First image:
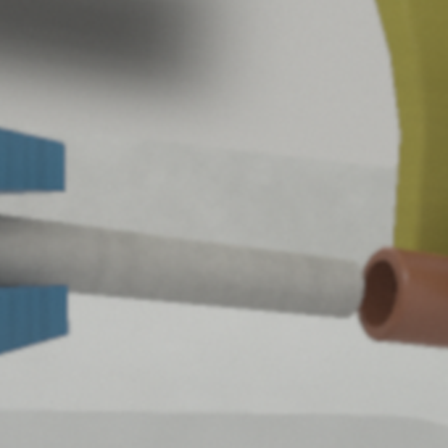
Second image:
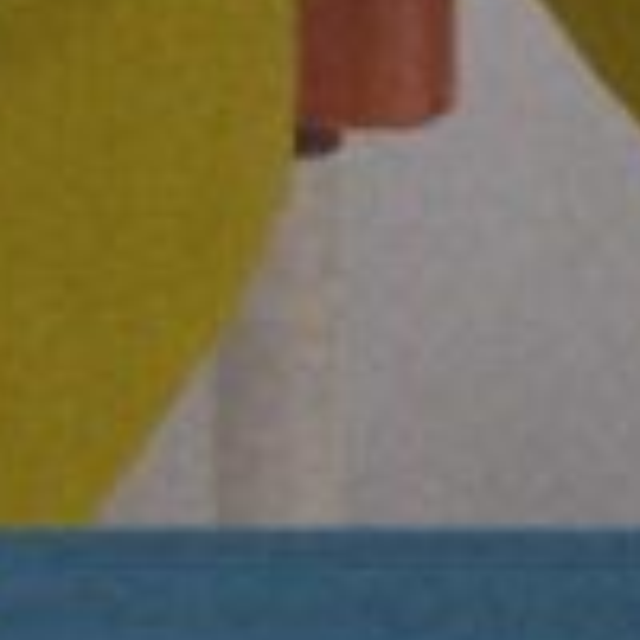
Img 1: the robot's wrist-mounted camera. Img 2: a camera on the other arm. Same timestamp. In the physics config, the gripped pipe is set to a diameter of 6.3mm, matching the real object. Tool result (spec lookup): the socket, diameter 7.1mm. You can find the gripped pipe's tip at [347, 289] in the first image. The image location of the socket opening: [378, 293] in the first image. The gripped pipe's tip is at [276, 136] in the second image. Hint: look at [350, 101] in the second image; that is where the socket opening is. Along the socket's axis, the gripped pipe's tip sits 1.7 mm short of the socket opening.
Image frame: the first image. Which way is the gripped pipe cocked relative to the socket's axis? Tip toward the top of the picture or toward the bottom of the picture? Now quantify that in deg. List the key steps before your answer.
Tip at [347, 289]
30 mm back along its center line: [55, 256]
If it were straight, that would be at [56, 249]
The difference has a component of 7.8 px toward the bottom of the picture
At about 11.33 px/mm, that's 7.8 / 11.33 = 0.7 mm
Its back end leans asin(0.7 / 30) = 1° that way, so its tip points toward the top of the picture
So: Up, 1 degree

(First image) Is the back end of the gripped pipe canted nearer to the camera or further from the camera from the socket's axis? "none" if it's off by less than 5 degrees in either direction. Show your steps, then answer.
Tip at [347, 289]
30 mm back along its center line: [55, 256]
If it were straight, that would be at [56, 249]
The difference has a component of 0.8 px nearer to the camera
At about 2.95 px/mm, that's 0.8 / 2.95 = 0.3 mm
Its back end leans asin(0.3 / 30) = 1° that way, so its tip points further from the camera
So: none

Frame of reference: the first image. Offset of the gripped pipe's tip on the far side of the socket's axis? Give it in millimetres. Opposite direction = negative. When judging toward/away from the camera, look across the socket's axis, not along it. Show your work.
The first image: tip at [347, 289], socket at [378, 293]
The second image: tip at [276, 136], socket at [350, 101]
Let g be the gap along the axis, d the offset away from the first image's camera, and s the offset downward in the first image
s ≈ 0.0 mm
In the first image it looks 3.3 mm out along the axis: 0.85 g + 0.52 d = 3.3
In the second image it looks -3.4 mm across the axis (right is positive): -0.98 d - 0.19 s = -3.4
Solving: g = 1.8 mm, d = 3.5 mm
So: 3.5
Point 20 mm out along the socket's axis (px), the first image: [194, 267]
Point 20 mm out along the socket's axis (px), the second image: [347, 513]
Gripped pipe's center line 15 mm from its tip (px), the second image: [276, 442]
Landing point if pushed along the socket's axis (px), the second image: [276, 101]
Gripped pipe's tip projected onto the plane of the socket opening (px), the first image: [361, 291]
